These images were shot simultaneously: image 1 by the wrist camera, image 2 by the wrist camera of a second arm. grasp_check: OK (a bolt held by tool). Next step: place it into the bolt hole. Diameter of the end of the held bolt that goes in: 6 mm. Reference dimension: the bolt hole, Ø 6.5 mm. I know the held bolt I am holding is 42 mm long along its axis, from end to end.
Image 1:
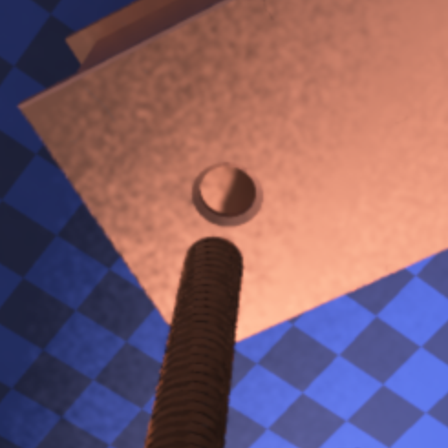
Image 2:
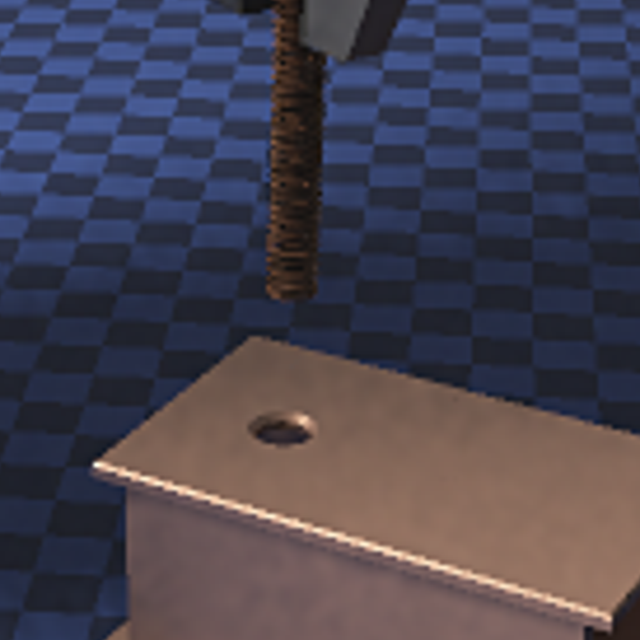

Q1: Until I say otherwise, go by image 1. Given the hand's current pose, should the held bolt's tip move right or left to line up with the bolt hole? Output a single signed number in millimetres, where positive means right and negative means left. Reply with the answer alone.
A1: 0
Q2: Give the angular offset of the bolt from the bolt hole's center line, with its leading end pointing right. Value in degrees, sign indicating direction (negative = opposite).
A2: 0
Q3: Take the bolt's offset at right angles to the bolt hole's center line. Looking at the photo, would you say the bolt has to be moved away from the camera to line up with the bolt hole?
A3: Yes
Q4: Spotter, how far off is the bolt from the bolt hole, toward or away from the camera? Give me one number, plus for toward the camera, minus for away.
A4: +1 mm
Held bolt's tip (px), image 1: (214, 261)
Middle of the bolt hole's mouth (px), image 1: (227, 195)
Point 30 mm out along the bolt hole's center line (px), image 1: (205, 338)
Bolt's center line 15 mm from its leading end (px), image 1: (201, 344)
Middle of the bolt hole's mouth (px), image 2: (283, 428)
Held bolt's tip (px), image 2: (291, 292)
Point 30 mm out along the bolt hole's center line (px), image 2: (290, 186)
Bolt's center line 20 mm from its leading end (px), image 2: (297, 122)
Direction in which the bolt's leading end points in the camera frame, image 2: [0.01, 0.81, 0.58]
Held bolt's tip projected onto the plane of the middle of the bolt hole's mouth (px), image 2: (287, 426)
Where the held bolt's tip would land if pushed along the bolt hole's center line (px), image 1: (225, 189)
